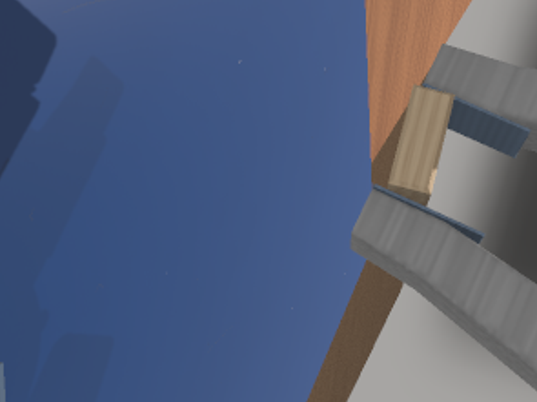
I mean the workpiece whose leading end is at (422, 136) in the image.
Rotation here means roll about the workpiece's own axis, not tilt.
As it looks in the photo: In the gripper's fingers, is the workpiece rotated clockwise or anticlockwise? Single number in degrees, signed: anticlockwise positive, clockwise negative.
11
